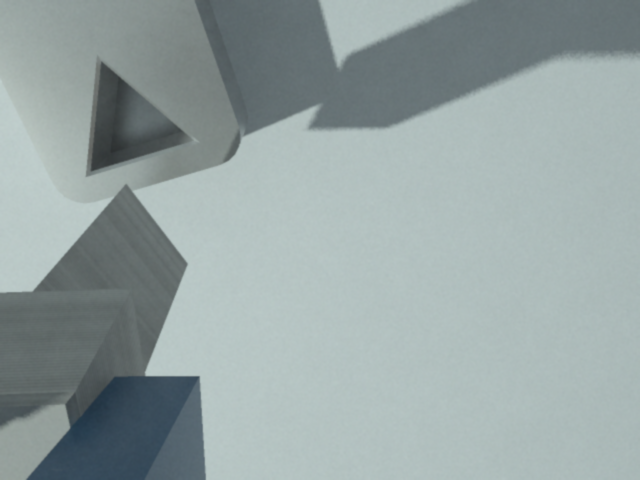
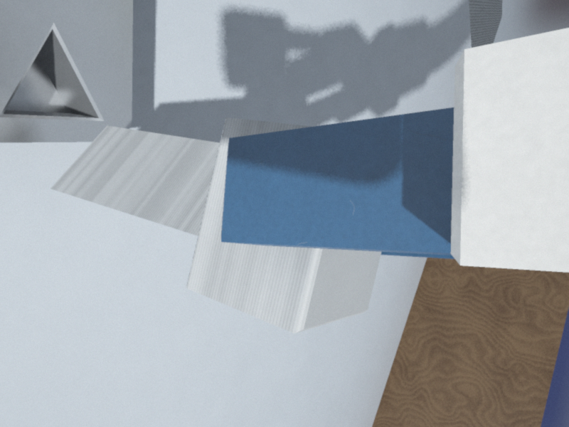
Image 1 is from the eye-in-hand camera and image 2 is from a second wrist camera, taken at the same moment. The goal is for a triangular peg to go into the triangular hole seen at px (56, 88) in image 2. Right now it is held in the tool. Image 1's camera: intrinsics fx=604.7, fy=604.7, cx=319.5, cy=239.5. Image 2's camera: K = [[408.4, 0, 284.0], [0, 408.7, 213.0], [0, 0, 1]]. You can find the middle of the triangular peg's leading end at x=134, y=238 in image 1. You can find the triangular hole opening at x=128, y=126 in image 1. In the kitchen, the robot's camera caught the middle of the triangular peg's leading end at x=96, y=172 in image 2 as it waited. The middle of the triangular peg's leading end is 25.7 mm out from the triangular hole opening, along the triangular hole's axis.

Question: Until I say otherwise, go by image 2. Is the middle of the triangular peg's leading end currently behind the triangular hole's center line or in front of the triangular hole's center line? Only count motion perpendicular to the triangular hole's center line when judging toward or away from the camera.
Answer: behind

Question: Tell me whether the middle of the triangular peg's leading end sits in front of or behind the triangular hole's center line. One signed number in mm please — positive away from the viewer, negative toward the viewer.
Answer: +2.6

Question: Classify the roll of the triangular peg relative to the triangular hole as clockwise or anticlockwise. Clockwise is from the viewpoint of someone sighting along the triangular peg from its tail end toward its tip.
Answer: clockwise

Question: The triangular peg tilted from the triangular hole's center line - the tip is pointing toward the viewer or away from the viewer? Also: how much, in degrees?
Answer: toward, 1 deg
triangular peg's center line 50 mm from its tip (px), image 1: x=69, y=340
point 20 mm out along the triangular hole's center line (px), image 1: x=107, y=144
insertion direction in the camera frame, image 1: [-0.03, -0.40, 0.92]
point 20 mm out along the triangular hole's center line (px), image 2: x=89, y=92
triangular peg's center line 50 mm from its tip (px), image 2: x=211, y=201
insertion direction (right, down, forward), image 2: [-0.83, -0.22, 0.52]
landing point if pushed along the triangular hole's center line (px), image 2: x=53, y=160
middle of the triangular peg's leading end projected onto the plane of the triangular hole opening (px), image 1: x=156, y=205

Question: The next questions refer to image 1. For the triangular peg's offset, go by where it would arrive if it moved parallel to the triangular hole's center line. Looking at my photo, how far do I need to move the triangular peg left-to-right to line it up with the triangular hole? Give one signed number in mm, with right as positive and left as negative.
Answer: -5.4 mm

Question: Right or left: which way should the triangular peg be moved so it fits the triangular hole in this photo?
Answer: left

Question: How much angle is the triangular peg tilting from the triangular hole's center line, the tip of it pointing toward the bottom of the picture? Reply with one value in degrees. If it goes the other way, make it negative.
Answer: +1

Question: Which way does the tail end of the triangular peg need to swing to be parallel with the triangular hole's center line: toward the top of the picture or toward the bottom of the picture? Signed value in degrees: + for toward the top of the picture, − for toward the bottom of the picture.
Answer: -1
